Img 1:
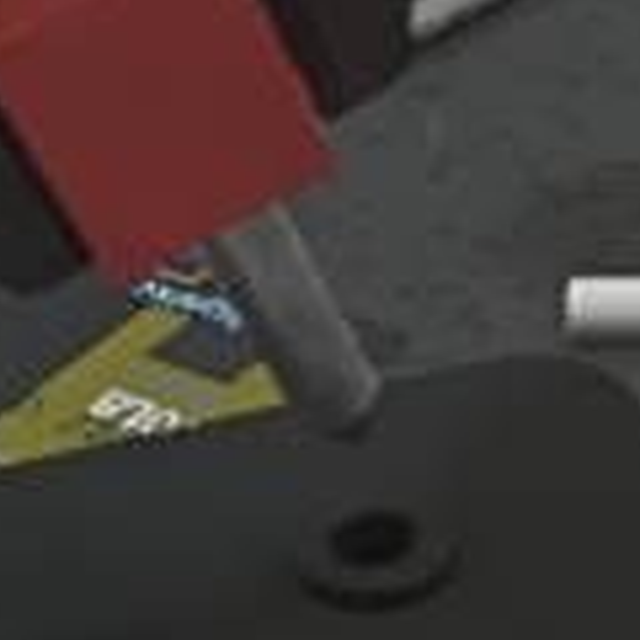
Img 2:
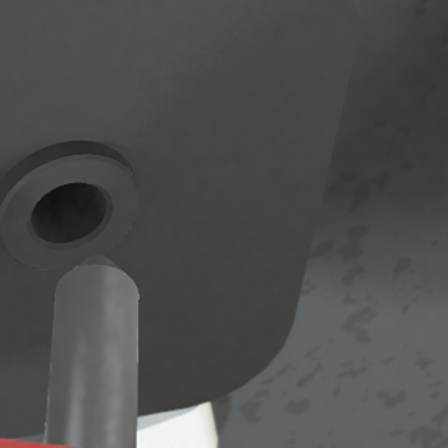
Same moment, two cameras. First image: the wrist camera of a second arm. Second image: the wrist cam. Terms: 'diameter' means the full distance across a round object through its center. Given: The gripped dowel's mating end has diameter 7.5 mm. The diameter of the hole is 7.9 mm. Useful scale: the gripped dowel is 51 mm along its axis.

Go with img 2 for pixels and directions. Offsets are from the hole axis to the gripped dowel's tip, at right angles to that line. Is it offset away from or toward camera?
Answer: Toward
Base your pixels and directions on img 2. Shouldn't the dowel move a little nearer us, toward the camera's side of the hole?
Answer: No
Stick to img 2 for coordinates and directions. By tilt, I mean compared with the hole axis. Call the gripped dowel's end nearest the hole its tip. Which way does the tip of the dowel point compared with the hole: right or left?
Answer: Right
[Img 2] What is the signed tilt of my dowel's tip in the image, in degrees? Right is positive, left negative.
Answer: 18°
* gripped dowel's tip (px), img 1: [358, 439]
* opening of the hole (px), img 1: [373, 535]
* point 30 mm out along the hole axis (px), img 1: [343, 230]
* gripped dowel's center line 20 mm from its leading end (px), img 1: [259, 262]
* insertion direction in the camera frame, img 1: [0.13, 0.73, 0.67]
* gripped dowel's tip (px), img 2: [98, 260]
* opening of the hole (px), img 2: [70, 216]
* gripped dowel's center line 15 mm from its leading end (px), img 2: [93, 382]
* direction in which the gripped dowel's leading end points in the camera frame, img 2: [0.08, -0.60, 0.80]
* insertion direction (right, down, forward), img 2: [-0.25, -0.58, 0.78]
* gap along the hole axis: 9 mm
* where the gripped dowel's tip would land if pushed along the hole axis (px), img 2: [71, 199]
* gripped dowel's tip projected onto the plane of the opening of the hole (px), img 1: [366, 521]
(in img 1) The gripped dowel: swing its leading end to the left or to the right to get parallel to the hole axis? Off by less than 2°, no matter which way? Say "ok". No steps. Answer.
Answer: left
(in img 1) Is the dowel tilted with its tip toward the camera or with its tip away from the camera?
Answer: It's tilted 5° with its tip away from the camera.
